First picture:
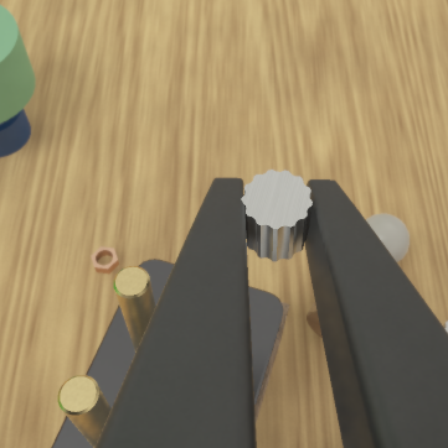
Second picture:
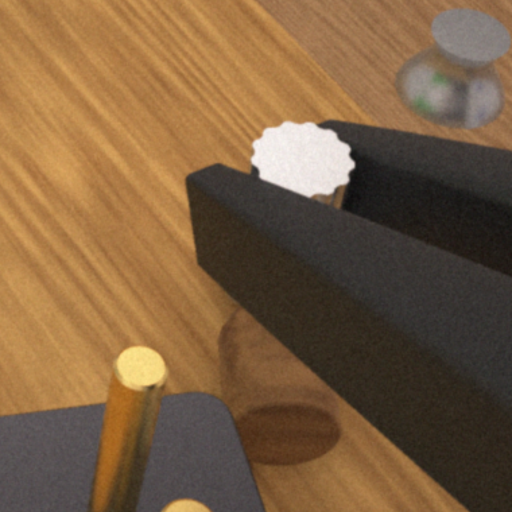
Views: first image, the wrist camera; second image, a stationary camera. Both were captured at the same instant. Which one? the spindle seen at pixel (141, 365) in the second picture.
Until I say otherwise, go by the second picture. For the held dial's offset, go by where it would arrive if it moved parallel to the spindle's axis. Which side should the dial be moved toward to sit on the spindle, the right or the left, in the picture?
left

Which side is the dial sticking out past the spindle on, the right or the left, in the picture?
right

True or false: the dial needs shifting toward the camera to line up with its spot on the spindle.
True

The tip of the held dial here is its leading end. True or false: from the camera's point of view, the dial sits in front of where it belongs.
False

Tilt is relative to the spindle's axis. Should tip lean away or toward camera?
toward

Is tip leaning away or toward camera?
away

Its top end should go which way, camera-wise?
Away from the camera.

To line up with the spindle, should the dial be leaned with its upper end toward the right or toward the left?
Its upper end should be leaned toward the right.

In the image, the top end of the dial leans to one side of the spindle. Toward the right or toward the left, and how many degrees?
Toward the left, 3°
